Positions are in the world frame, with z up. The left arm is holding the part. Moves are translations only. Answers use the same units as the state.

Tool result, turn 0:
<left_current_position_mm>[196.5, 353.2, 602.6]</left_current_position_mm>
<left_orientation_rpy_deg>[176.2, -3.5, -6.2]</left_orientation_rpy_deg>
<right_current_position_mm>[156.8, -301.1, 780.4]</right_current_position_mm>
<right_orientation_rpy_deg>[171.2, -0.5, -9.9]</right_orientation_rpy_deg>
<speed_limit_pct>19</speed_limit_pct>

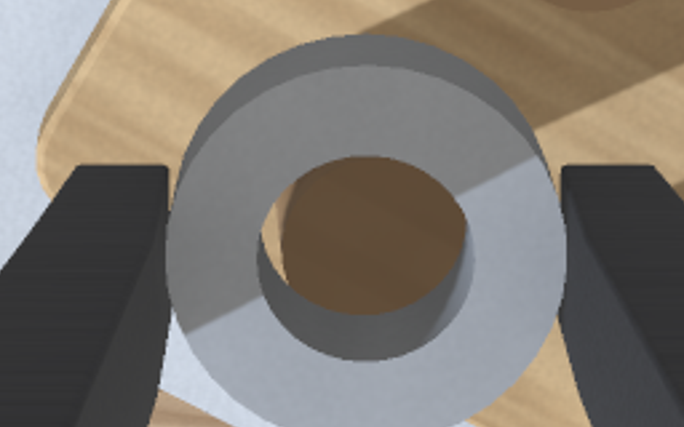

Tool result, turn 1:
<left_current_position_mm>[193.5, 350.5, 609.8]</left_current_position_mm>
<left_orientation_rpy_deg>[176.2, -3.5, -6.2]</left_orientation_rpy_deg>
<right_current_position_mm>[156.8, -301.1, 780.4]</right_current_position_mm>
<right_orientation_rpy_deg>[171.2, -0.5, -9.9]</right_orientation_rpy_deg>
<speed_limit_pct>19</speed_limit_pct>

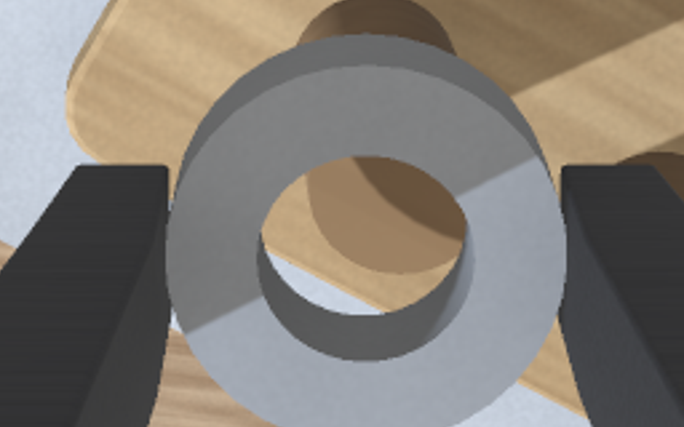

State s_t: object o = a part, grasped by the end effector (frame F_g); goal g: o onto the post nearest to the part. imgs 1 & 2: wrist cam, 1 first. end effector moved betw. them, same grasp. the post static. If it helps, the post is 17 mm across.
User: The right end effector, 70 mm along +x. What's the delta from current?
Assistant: [70.0, 0.0, 0.0]

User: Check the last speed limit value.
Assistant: 19%
